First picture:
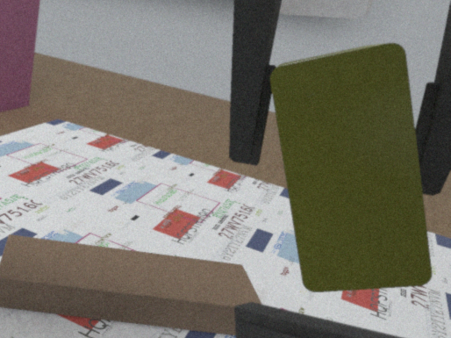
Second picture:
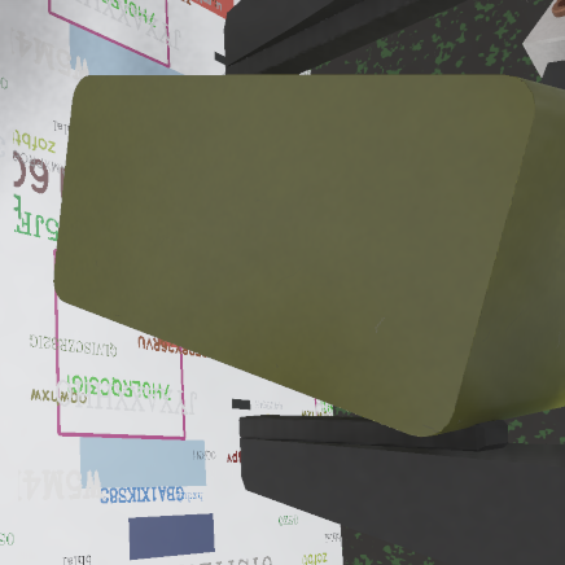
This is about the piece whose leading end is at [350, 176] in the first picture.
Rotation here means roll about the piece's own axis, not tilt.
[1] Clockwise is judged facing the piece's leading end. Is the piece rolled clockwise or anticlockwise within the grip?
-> Anticlockwise
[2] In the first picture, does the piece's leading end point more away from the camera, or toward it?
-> Toward
